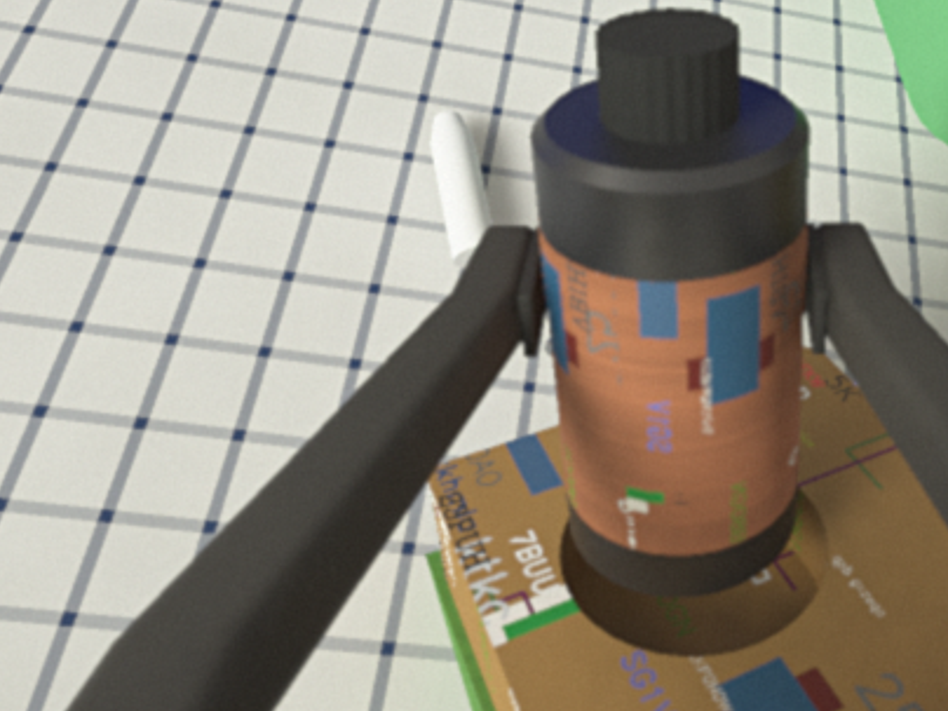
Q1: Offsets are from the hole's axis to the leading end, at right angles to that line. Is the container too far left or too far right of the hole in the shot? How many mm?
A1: Left, 1.7 mm
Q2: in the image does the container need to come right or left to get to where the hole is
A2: right
